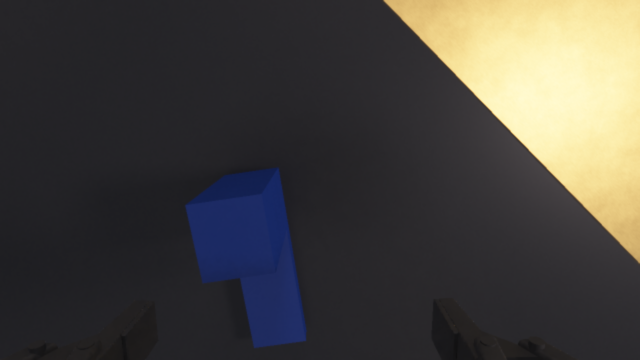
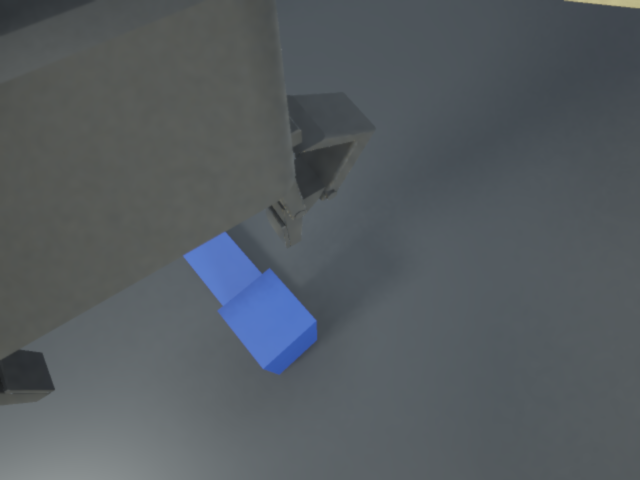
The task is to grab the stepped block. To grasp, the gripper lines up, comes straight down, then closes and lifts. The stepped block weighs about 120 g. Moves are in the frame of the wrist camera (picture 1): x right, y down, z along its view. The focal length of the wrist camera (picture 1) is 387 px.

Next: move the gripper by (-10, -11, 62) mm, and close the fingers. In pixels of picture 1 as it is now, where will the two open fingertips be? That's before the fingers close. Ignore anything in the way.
(185, 260) and (381, 259)

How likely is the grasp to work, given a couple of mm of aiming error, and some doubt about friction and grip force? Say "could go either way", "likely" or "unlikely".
could go either way

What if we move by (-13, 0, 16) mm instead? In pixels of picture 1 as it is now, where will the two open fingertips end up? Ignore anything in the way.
(142, 306) and (392, 305)

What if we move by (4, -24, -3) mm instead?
(164, 261) and (445, 259)
